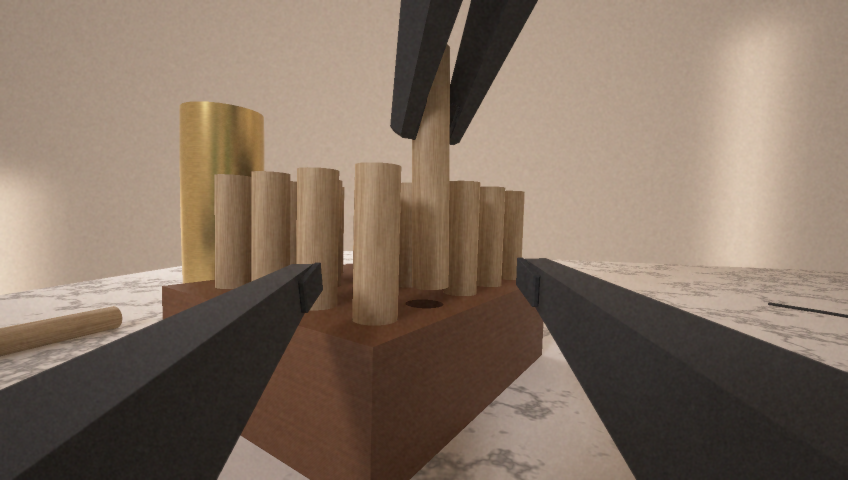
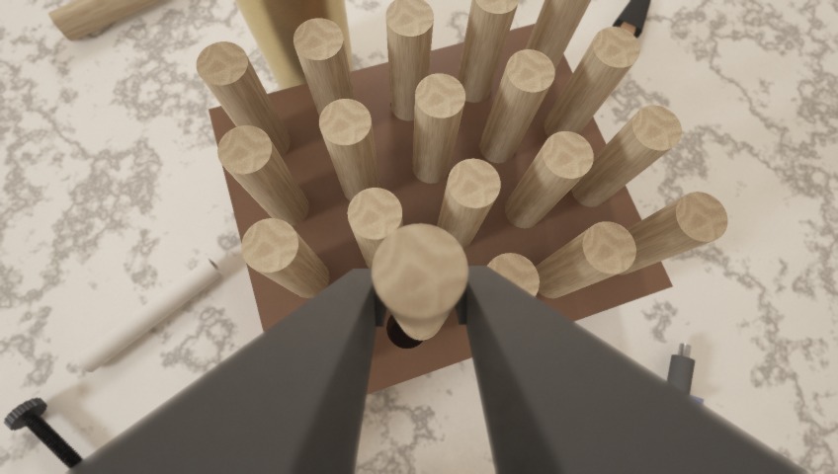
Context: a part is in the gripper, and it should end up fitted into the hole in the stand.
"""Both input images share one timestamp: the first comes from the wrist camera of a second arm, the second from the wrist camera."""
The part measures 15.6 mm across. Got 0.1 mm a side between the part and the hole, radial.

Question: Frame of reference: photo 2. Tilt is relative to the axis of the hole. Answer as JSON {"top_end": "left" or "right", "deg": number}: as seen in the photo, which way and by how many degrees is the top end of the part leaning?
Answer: {"top_end": "left", "deg": 2}
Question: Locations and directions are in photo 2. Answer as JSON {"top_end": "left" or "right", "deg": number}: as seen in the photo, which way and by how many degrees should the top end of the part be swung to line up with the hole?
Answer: {"top_end": "right", "deg": 2}
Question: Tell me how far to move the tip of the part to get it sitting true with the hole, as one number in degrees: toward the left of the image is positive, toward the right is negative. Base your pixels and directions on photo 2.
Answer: 2°
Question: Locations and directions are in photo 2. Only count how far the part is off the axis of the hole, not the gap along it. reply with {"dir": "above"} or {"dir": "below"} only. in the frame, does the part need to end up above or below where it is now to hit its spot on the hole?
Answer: {"dir": "below"}
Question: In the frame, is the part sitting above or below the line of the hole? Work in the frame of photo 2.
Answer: Above
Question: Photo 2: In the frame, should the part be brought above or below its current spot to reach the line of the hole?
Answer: Below
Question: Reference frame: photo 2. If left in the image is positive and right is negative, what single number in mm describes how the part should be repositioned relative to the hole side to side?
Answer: +5 mm
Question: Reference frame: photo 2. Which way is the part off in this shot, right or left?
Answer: It's off to the right.
